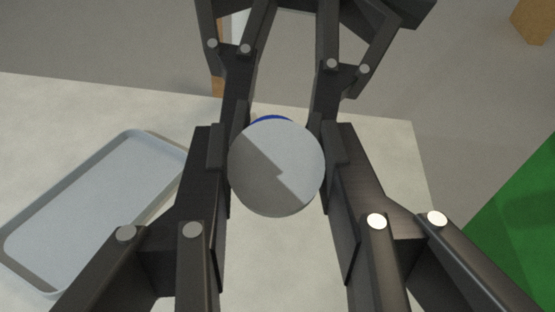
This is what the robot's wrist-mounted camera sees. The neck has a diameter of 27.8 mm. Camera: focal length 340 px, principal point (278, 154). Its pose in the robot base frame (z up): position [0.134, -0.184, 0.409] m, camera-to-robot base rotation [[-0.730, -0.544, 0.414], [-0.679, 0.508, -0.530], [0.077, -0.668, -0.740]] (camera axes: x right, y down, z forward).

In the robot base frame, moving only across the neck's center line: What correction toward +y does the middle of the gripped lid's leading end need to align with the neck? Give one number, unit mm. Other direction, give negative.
-12
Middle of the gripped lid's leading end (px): (275, 172)
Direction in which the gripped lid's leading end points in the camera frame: [0.01, 0.29, 0.96]
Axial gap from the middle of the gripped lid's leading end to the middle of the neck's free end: 21 mm
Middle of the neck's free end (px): (273, 143)

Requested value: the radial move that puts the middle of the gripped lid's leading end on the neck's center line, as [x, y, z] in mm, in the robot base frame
[11.6, -11.6, 7.5]

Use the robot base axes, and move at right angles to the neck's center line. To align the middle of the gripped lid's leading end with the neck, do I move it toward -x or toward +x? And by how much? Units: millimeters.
+x, 12 mm
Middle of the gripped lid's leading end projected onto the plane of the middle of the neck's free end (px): (273, 184)

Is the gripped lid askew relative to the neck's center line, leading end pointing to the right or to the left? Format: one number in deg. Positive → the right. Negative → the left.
3

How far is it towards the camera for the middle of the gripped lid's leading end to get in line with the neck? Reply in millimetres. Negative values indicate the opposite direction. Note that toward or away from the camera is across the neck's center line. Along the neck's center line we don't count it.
-18

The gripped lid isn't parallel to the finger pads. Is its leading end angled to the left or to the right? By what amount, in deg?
Right, 3°
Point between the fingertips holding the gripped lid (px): (274, 149)
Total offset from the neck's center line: 18 mm
